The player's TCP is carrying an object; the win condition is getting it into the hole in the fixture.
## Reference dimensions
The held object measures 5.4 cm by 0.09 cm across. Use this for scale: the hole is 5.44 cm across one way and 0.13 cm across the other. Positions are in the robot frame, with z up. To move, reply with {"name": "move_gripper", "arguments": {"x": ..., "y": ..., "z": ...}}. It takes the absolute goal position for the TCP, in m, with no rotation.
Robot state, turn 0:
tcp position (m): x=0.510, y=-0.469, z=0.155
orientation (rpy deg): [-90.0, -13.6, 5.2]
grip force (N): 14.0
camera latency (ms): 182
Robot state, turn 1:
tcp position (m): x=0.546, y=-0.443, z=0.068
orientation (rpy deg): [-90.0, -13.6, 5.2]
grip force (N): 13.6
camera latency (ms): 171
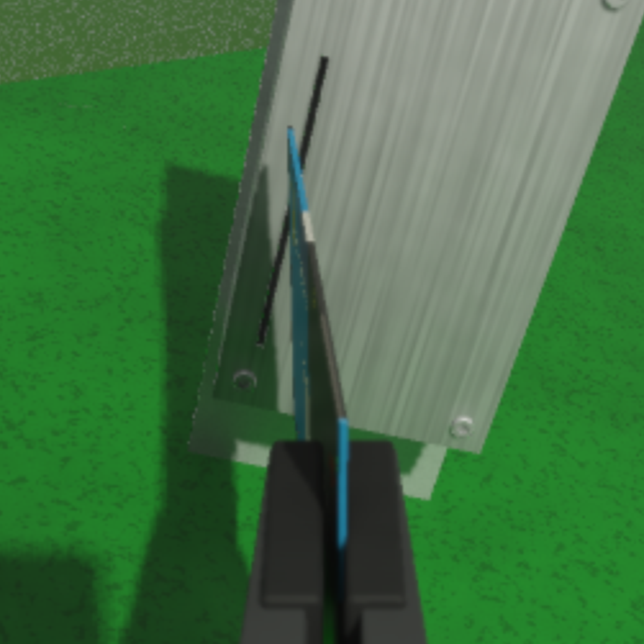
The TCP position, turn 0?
x=0.510, y=-0.469, z=0.155

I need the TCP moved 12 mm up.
{"name": "move_gripper", "arguments": {"x": 0.546, "y": -0.443, "z": 0.080}}
